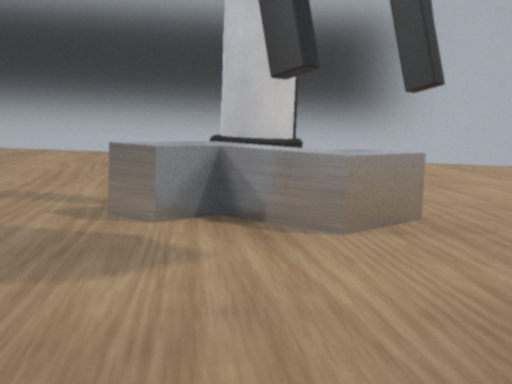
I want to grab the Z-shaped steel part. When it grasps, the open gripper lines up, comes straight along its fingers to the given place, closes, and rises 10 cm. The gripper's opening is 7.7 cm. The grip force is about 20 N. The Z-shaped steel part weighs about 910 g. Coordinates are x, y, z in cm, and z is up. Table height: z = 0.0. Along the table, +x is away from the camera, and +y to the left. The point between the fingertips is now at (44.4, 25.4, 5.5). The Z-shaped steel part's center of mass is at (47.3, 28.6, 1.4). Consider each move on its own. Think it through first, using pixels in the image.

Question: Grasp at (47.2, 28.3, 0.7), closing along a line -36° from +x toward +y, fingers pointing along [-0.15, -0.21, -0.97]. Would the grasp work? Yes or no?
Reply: Open fingertips: (219, 207) and (327, 193)
Their height above the table: 0.7 cm
Way in: clear.
The fingers overlap it by 2.3 cm from their tips.
Width at the pads: 2.6 cm
Once gripped, the pads press on it head-on.
Weight: about 910 g
Center of mass: (272, 182)
The pads can hold that.
Answer: Yes

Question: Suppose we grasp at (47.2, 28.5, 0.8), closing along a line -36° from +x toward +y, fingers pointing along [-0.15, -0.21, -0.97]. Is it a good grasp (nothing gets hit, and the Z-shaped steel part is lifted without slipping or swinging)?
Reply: Open fingertips: (213, 205) and (322, 192)
Their height above the table: 0.8 cm
Way in: clear.
The fingers overlap it by 2.3 cm from their tips.
Width at the pads: 2.6 cm
Once gripped, the pads press on it head-on.
Weight: about 910 g
Center of mass: (272, 182)
The pads can hold that.
Answer: Yes.

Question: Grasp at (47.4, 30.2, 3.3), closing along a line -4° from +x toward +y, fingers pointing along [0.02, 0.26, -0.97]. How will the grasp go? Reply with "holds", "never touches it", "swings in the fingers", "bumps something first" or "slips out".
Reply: Open fingertips: (223, 136) and (243, 131)
Their height above the table: 3.3 cm
Way in: clear.
Between the pads: nothing. They close 0.4 cm short of it.
Answer: never touches it

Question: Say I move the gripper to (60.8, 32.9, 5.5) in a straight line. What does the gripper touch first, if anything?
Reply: Path of the gripper's tip: (368, 81) to (196, 89)
Height above the table: 5.5 cm to 5.5 cm
Nothing is in the way.
Answer: Nothing

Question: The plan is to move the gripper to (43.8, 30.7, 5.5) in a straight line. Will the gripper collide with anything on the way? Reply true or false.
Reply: Path of the gripper's tip: (368, 81) to (221, 74)
Height above the table: 5.5 cm to 5.5 cm
Nothing is in the way.
Answer: false

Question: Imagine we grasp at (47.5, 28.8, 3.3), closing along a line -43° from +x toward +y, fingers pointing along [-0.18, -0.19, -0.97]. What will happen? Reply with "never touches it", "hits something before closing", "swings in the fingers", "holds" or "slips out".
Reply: Open fingertips: (198, 135) and (327, 136)
Their height above the table: 3.3 cm
Way in: clear.
Between the pads: nothing. They close 0.3 cm short of it.
Answer: never touches it
